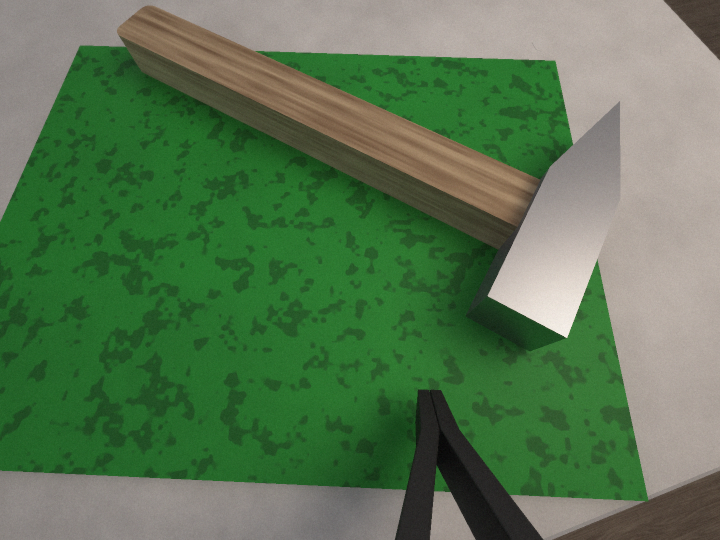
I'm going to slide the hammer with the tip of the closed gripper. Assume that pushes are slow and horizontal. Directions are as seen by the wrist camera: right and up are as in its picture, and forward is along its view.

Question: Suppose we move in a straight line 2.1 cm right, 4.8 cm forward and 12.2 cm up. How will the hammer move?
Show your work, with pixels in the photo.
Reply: The push goes from (428, 406) to (452, 128).
In the photo, it goes mostly up.
The center of mass is at (519, 218).
The push's line passes left of the center of mass.
Pushing up, left of the center of mass, turns it clockwise.
Answer: It slides, and turns clockwise by about 40° (seen from above).
